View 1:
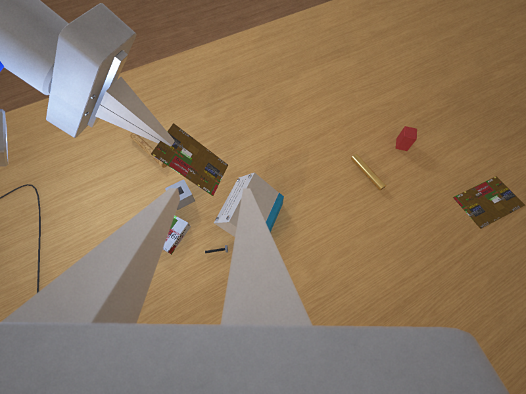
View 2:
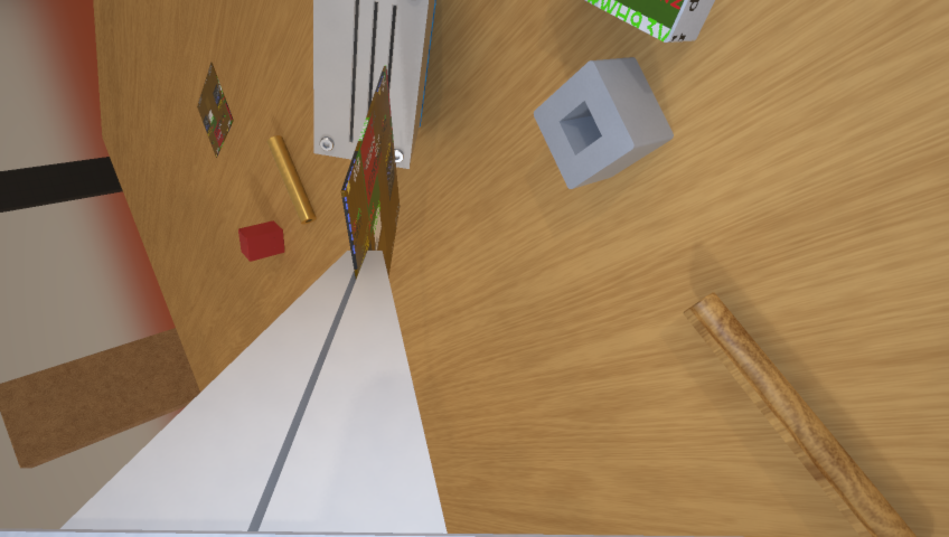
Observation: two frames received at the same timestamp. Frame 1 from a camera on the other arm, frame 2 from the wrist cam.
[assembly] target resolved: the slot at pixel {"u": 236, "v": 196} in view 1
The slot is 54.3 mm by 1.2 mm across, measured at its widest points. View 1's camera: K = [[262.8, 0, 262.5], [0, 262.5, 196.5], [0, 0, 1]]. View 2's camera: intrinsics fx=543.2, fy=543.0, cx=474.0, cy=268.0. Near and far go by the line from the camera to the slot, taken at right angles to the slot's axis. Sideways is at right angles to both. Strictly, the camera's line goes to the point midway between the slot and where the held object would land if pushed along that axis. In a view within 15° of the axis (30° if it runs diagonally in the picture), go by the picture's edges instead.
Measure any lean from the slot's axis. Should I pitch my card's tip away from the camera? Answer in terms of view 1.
Yes.

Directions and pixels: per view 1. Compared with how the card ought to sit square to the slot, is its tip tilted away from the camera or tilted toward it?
Toward it

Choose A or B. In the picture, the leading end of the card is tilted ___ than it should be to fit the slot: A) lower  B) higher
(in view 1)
B

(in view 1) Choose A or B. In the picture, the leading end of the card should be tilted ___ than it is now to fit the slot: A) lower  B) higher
A

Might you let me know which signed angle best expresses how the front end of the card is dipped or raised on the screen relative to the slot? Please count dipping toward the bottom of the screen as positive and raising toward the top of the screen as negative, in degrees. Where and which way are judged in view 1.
-2°

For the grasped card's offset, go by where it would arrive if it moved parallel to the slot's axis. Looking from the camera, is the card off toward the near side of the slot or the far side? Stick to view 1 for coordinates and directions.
Far side

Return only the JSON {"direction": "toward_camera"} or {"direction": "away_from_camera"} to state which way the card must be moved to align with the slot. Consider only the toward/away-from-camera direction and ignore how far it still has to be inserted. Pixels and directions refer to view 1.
{"direction": "toward_camera"}

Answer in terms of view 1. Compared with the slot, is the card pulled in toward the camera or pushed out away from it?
Pushed out

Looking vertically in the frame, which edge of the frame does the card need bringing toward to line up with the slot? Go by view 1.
The bottom edge
